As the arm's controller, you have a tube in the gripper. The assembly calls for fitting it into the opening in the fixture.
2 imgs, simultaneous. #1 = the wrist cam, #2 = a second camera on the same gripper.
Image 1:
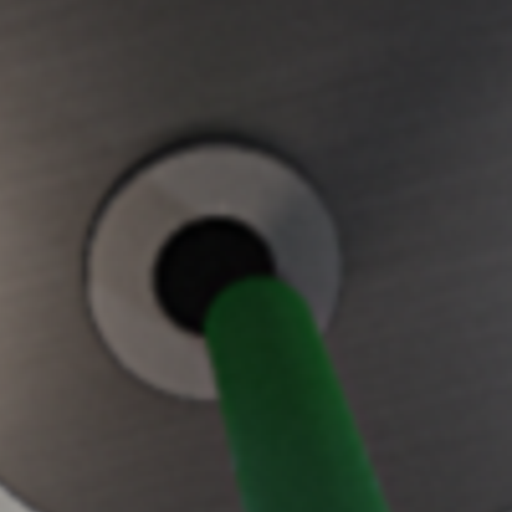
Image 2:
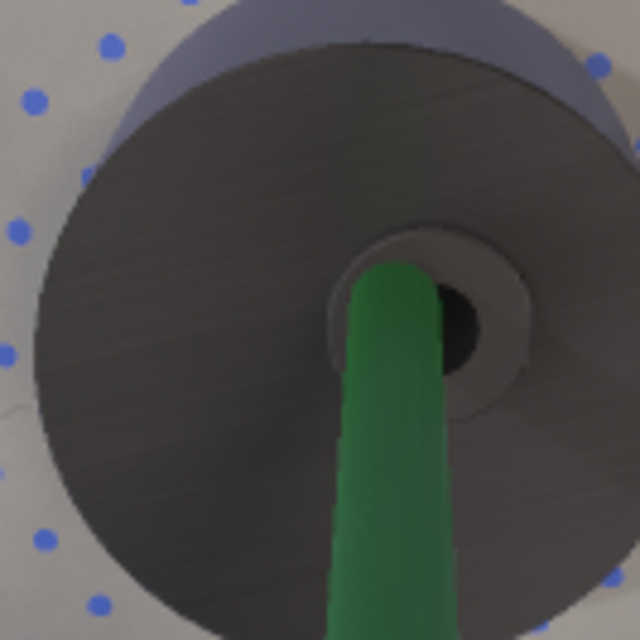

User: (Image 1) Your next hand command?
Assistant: Move the tube 2.4 mm to the left and 4.5 mm nearer to the camera. Then slide it straight in.
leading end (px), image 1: (259, 332)
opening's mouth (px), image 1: (214, 277)
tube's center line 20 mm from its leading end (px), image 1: (283, 408)
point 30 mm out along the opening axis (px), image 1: (241, 394)
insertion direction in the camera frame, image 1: [0.02, -0.47, 0.88]
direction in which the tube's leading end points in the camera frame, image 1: [0.01, -0.46, 0.89]
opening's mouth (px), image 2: (430, 330)
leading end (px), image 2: (394, 304)
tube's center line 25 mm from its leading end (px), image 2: (394, 397)
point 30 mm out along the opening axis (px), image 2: (437, 443)
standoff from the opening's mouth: 2.7 mm
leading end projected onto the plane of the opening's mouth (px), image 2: (394, 295)
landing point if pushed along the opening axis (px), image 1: (257, 322)
